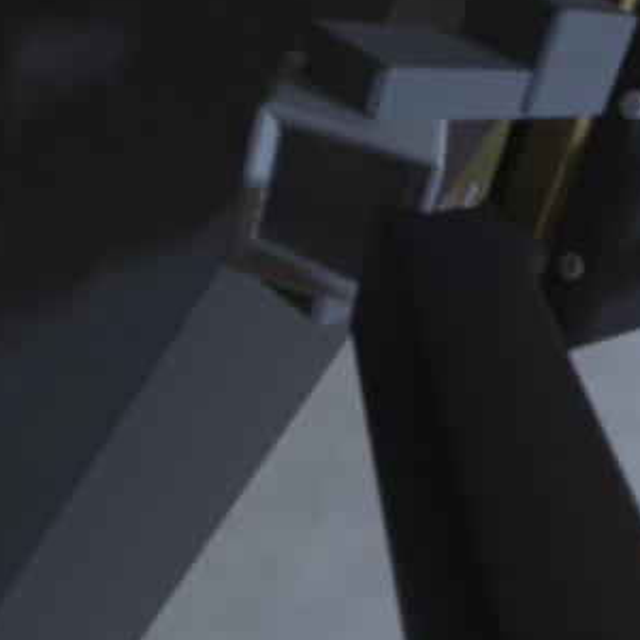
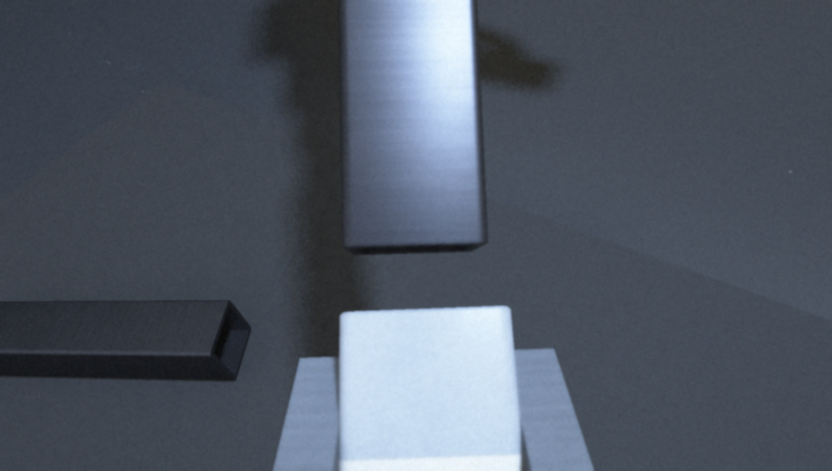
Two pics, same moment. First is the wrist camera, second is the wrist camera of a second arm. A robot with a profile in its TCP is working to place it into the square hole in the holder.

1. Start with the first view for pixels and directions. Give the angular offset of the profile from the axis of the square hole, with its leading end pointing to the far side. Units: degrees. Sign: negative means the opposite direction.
-1

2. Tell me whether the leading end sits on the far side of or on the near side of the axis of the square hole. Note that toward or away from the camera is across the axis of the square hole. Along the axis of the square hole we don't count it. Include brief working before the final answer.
The first view: leading end at (431, 279), square hole at (331, 215)
The second view: leading end at (414, 249), square hole at (425, 319)
Let g be the gap along the axis, d the offset away from the first view's camera, and s the offset to the right in the first view
s ≈ 15.5 mm
In the first view it looks 4.3 mm out along the axis: 0.39 g + 0.91 d - 0.11 s = 4.3
In the second view it looks 10.6 mm out along the axis: 0.99 g + 0.01 d + 0.12 s = 10.6
Solving: g = 8.8 mm, d = 2.8 mm
Answer: Far side

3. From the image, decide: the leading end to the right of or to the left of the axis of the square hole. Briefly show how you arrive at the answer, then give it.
Leading end at (431, 279), square hole at (331, 215)
Gap along the axis ≈ 8.8 mm
Pushed straight in, it lands at (433, 254)
Its miss has a component of 107.9 px right
Scale that way ≈ 6.96 px/mm
Offset = 107.9 / 6.96 = 15.5 mm
Answer: Right

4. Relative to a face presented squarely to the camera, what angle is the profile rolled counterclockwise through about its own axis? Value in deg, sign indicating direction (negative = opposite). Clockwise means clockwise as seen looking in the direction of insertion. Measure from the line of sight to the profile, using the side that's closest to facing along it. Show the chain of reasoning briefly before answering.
Across its leading end, its midline runs from (361, 267) to (497, 291)
Square to the camera, that would run from (363, 299) to (498, 259)
So it's rolled about 29° clockwise
Answer: -29

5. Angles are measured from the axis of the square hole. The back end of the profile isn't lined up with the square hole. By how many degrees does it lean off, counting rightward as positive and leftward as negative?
+11°

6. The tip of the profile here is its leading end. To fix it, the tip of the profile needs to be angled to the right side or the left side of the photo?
It needs to be angled to the right side.

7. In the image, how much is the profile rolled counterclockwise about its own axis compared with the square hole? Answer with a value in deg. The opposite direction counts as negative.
2

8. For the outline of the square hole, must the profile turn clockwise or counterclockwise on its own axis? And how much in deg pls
2° clockwise
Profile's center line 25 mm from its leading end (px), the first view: (459, 372)
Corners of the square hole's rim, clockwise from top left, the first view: (275, 126), (419, 172), (381, 295), (245, 256)
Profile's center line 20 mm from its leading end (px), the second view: (410, 122)
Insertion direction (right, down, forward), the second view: [0.04, 0.96, -0.28]
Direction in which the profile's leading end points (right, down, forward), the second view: [0.03, 0.99, -0.10]
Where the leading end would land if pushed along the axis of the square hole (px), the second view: (416, 306)

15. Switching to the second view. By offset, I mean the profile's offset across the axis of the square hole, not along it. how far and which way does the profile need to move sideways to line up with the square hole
1.4 mm right

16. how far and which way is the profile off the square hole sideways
1.4 mm left
